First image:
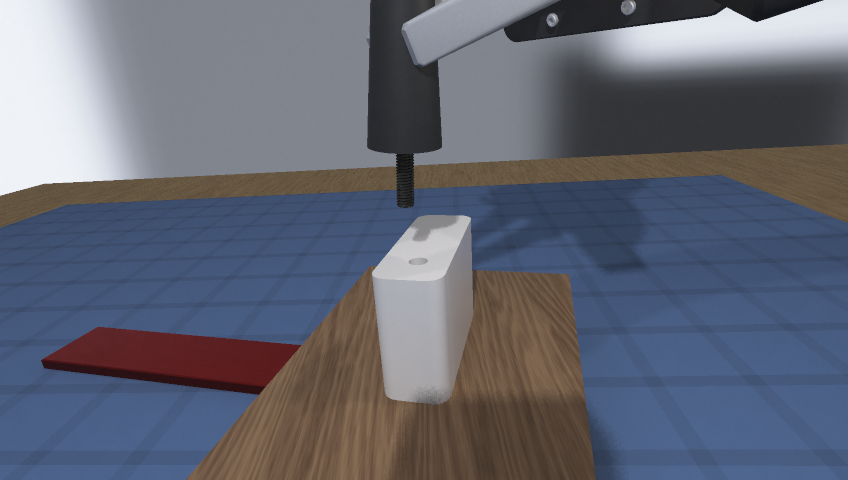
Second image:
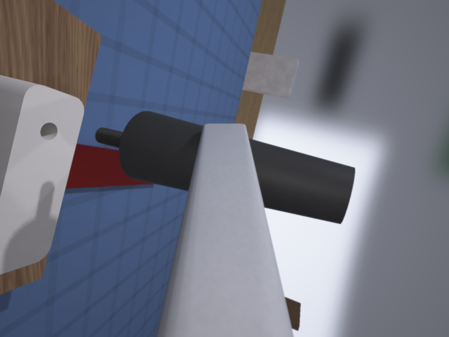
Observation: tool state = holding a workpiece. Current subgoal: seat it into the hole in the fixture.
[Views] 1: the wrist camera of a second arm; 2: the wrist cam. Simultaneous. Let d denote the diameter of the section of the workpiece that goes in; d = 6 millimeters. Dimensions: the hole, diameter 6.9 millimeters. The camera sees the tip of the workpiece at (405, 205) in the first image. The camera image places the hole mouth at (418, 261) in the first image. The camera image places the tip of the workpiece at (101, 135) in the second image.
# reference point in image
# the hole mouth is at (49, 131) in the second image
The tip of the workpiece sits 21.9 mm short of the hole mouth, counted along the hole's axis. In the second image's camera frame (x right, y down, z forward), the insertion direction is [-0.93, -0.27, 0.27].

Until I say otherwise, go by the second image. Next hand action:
Tilt the workpiece's tail end 4.3 deg to the far side, pivoting on its leading end. Shift the workpiece 4.2 mm toward the bottom of the picture and 1.5 mm to the near side. Then push it straight in.
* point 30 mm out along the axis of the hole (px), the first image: (412, 178)
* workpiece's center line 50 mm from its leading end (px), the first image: (403, 41)
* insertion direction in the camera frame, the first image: [0.06, 0.94, 0.34]
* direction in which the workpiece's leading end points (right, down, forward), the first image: [0.00, 0.92, 0.39]
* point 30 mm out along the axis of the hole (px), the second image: (113, 151)
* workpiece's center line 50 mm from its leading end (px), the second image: (226, 166)
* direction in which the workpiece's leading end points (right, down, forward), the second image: [-0.91, -0.23, 0.34]
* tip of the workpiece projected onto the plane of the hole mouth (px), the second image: (56, 122)
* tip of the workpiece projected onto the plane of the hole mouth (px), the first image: (410, 265)
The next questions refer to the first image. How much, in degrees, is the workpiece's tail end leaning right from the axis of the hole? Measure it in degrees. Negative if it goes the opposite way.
3.4
